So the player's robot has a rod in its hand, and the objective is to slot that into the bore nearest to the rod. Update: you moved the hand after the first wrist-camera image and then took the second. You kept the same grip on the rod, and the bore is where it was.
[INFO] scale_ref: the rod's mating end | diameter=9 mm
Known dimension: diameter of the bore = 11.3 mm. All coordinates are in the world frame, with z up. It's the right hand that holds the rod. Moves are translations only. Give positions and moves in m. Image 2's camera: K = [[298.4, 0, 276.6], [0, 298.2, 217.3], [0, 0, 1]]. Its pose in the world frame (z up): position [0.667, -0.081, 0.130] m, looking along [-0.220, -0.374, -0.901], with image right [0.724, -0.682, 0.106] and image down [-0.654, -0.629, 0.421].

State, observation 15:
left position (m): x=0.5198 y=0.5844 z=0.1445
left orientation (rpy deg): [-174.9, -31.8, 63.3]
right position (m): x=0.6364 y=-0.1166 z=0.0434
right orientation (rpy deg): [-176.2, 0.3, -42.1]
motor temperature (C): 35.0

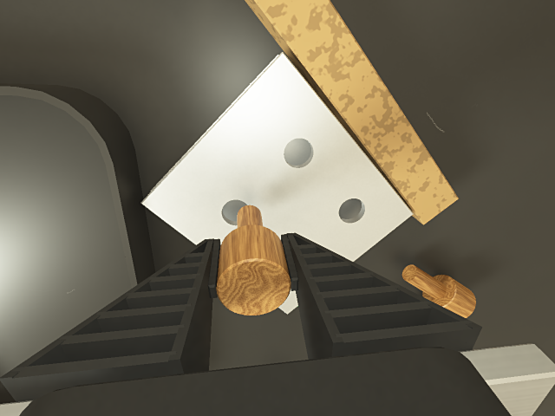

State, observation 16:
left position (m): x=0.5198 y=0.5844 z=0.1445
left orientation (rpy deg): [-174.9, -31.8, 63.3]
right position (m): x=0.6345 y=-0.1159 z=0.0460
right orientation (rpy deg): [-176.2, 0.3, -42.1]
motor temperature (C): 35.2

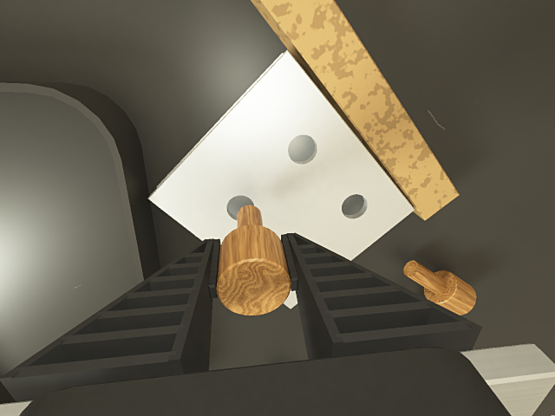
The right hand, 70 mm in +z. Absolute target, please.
x=0.6345 y=-0.1159 z=0.1160

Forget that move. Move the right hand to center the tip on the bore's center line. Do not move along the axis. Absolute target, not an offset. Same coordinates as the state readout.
x=0.6312 y=-0.1145 z=0.0460
